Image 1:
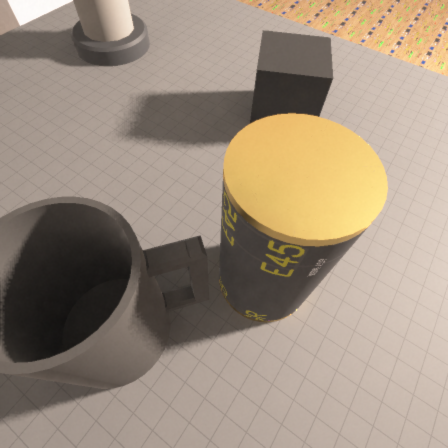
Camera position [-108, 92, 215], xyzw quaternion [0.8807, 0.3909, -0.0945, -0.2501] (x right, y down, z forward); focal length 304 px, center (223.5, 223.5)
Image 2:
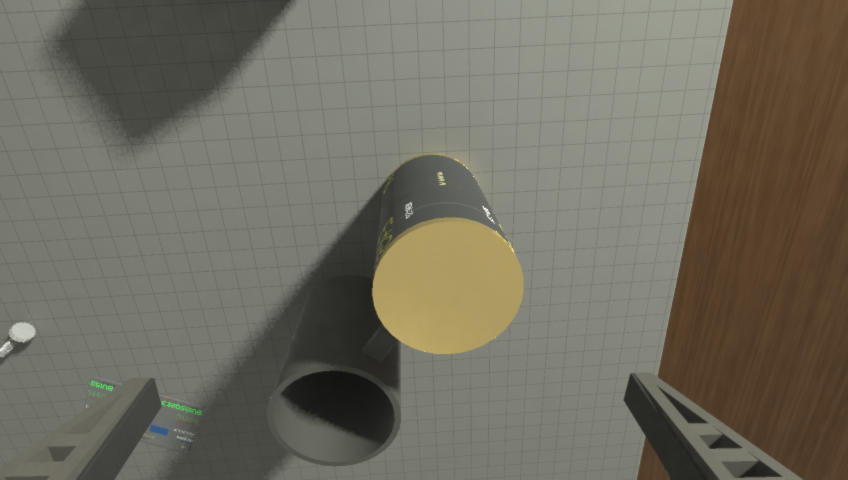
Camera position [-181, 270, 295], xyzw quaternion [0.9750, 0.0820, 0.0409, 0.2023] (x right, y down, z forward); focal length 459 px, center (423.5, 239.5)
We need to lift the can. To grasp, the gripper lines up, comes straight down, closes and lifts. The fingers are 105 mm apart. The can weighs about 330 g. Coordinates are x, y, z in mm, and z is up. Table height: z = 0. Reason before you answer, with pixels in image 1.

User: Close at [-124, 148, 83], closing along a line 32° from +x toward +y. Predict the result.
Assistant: Open fingertips: [174, 249] and [399, 311]
Their height above the table: 83 mm
Way in: a finger hits the mug at [168, 251].
Answer: A finger hits the mug on the way in.
